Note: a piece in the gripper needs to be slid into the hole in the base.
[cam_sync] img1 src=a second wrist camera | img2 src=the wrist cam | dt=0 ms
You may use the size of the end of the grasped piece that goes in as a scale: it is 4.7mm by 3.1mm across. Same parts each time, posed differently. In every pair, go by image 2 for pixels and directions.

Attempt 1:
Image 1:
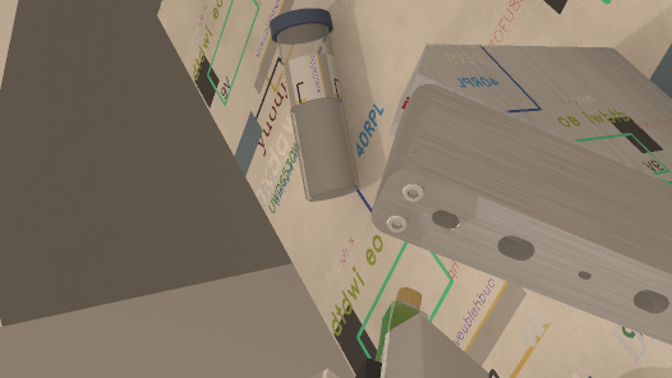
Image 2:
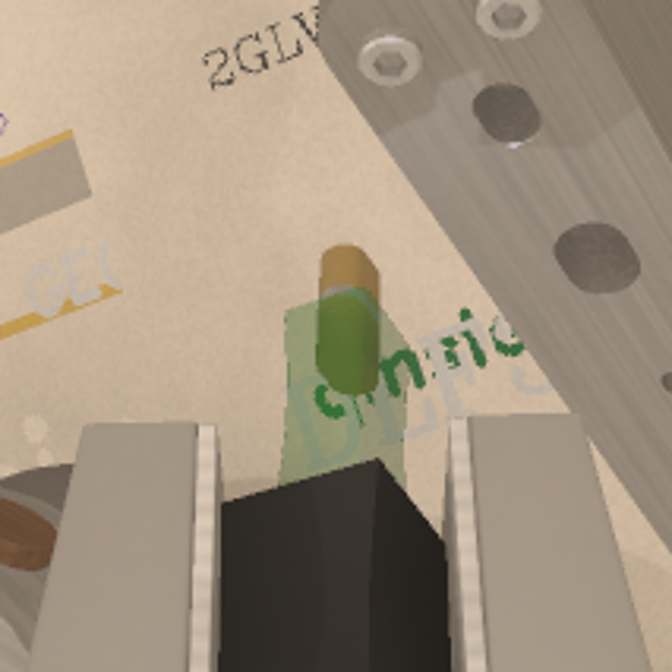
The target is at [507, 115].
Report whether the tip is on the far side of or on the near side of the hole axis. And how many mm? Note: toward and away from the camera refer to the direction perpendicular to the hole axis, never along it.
far side, 3.3 mm
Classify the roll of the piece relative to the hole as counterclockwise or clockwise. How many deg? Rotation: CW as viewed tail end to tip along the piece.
clockwise, 2°
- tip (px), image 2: [350, 268]
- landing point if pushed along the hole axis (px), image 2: [353, 155]

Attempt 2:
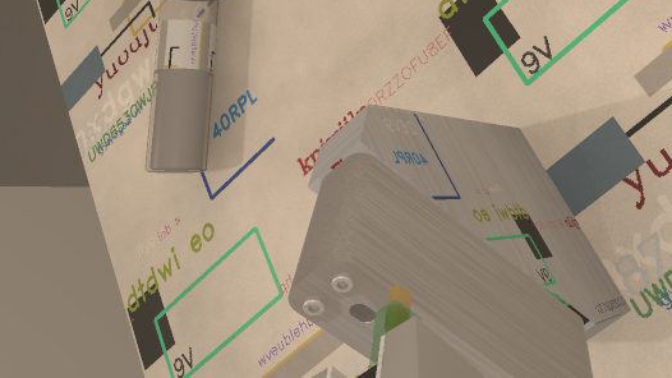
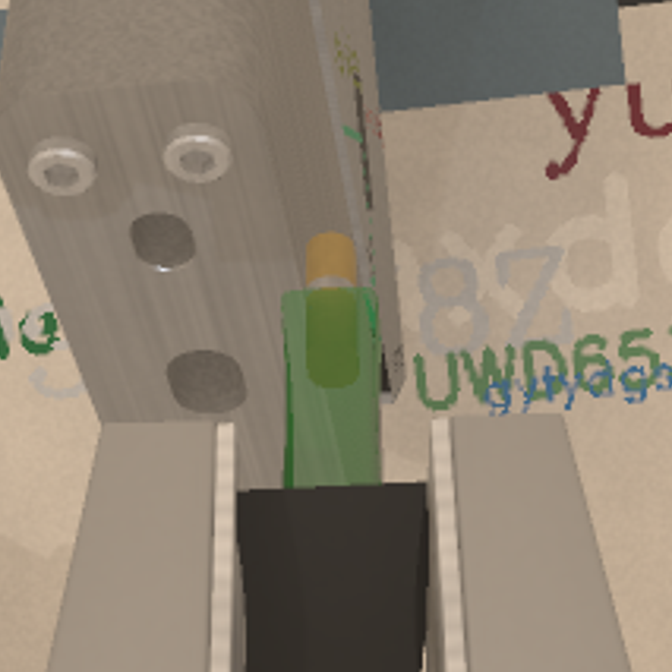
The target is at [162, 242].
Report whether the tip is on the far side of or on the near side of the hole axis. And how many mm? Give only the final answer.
near side, 1.7 mm
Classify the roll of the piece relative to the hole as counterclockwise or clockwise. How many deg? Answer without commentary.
clockwise, 4°
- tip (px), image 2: [331, 255]
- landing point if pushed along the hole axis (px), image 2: [330, 228]

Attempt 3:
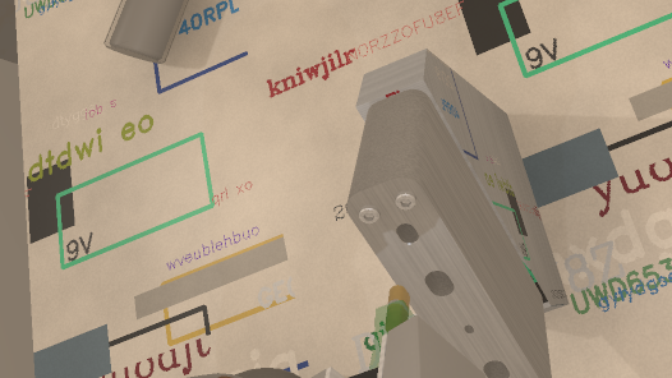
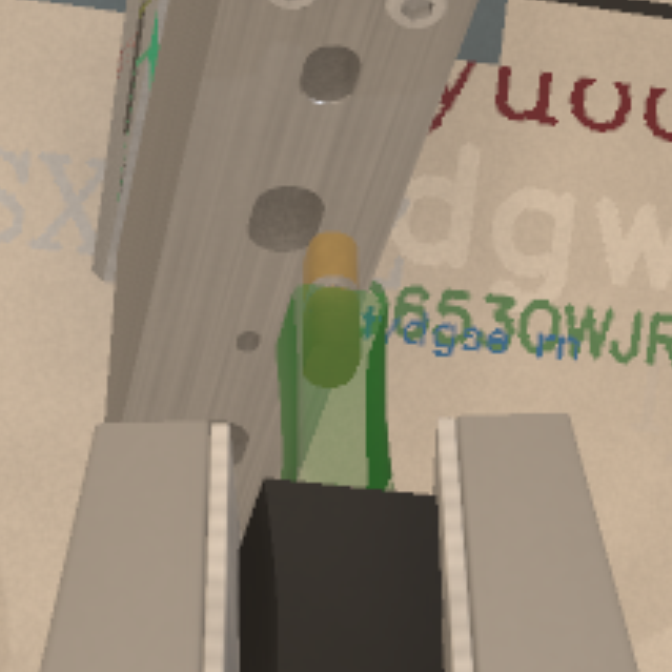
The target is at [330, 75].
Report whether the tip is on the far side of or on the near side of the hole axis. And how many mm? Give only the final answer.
near side, 0.1 mm
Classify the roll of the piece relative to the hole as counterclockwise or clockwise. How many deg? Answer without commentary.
0°
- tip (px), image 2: [329, 254]
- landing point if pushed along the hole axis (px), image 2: [326, 75]

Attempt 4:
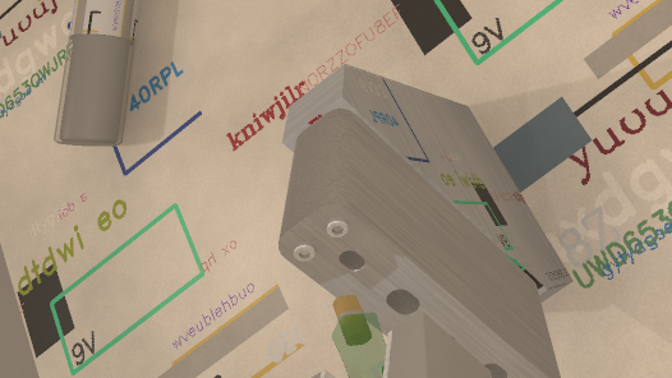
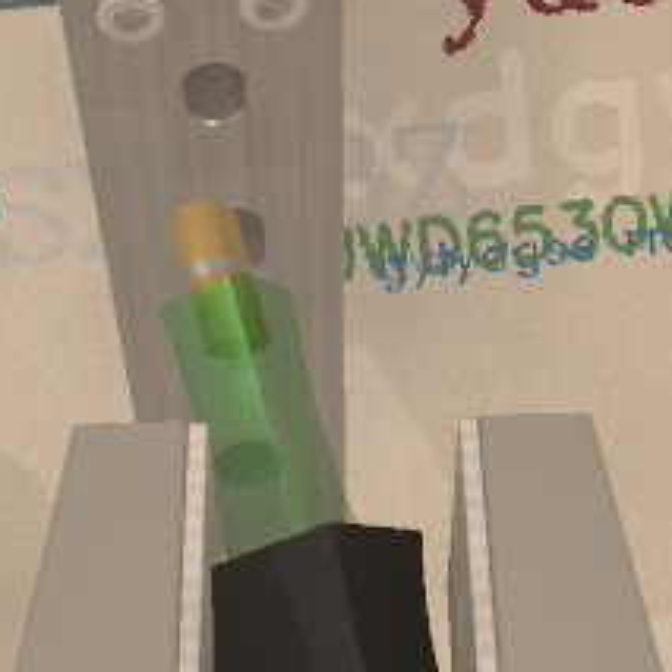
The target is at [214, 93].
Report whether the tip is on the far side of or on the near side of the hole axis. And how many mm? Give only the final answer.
far side, 0.1 mm
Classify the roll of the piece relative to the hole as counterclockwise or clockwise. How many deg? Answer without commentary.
counterclockwise, 29°
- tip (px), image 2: [201, 213]
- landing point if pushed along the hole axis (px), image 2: [191, 97]
